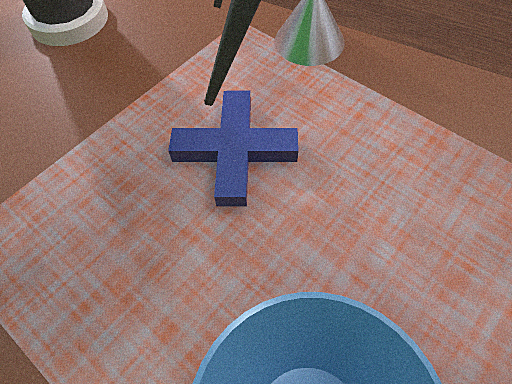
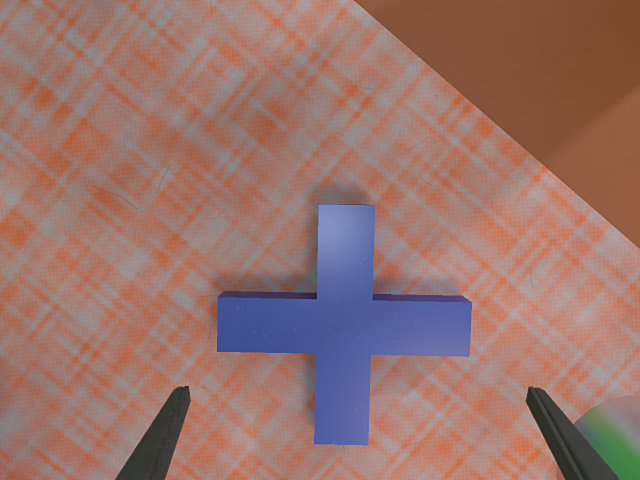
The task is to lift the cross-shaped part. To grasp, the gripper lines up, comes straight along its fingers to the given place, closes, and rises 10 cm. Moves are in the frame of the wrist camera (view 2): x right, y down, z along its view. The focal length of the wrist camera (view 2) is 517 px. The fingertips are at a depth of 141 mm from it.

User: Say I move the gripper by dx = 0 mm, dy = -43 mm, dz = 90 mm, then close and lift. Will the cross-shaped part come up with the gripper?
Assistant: No.
